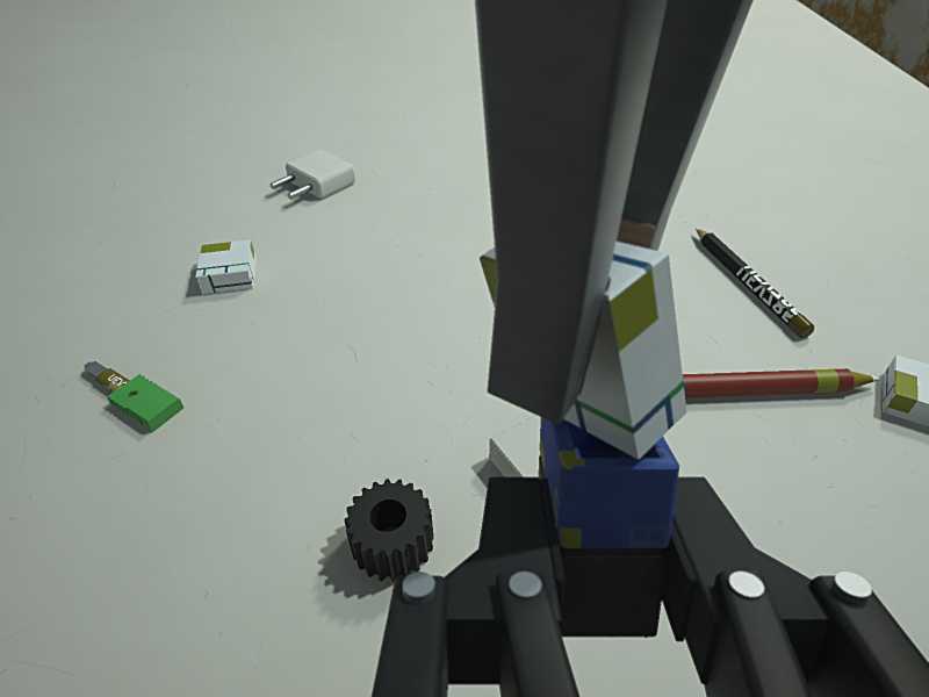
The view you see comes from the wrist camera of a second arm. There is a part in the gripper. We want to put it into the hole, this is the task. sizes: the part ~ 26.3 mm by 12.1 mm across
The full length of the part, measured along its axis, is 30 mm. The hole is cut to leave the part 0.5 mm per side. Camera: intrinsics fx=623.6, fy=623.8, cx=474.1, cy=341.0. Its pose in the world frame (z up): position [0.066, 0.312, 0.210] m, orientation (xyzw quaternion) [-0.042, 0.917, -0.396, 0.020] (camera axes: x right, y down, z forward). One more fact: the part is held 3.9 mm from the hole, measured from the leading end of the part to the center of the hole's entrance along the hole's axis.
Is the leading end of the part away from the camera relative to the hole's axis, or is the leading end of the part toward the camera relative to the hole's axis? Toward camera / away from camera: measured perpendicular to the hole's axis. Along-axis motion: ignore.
Toward
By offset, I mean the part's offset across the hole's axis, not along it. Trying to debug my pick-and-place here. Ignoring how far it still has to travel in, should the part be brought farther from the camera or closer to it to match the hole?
Farther
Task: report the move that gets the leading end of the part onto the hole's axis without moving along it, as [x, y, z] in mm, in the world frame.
[-1.2, -3.1, -1.2]
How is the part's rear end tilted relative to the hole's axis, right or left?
Left
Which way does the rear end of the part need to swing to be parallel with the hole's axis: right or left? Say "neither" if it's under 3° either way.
Right
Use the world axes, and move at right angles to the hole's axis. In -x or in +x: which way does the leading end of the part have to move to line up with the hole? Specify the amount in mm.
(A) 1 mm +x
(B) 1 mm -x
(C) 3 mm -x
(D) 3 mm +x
B
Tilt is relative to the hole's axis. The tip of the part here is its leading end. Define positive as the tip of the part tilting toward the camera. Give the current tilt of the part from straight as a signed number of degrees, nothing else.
-18
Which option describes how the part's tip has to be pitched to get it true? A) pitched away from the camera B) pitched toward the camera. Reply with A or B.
B
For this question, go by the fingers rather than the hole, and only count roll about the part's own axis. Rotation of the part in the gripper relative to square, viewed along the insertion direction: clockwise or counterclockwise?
Clockwise
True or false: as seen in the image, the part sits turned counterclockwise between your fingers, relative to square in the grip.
False
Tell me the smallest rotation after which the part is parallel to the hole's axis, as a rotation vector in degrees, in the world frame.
[15, -13, -6]
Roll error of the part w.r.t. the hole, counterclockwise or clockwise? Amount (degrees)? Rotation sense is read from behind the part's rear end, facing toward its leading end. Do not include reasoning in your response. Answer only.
Counterclockwise, 38°
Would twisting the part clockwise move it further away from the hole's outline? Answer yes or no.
No
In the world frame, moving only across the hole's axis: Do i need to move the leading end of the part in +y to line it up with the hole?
No
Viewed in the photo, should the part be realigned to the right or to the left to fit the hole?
Right
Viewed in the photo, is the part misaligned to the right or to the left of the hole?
Left
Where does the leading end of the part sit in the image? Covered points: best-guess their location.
(599, 405)
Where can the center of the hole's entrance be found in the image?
(602, 417)
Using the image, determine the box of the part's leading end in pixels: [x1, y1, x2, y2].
[525, 363, 682, 458]
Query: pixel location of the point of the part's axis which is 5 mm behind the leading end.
(594, 383)
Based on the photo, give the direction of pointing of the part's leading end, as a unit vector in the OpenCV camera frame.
[0.27, 0.79, 0.55]
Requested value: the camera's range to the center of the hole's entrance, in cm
11.4 cm
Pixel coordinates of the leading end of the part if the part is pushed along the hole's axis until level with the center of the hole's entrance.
(597, 426)
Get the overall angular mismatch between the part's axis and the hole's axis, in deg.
21°
